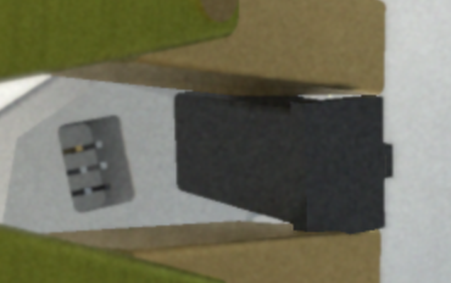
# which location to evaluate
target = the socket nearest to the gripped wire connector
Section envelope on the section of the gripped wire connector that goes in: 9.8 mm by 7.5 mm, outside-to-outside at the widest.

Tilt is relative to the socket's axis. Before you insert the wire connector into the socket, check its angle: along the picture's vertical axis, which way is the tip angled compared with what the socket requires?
Up
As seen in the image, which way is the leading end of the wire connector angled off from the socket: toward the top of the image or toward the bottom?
top
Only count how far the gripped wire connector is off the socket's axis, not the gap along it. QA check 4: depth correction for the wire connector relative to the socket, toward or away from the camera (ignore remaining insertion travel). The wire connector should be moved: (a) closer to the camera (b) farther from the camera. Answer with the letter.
a
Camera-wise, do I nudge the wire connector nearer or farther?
nearer
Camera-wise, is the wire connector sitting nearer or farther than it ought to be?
farther
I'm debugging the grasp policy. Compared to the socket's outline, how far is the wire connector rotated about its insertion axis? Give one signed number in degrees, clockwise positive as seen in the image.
5°
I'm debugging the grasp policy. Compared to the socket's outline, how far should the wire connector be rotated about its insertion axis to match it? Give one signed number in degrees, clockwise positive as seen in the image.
-5°
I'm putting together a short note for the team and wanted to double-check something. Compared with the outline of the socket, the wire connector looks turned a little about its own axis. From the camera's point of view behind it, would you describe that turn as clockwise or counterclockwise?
Clockwise
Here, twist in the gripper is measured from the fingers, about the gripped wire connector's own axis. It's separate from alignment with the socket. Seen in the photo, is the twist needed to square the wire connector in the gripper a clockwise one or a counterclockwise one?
It's a clockwise twist.
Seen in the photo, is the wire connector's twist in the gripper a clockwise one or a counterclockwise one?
It's a counterclockwise twist.
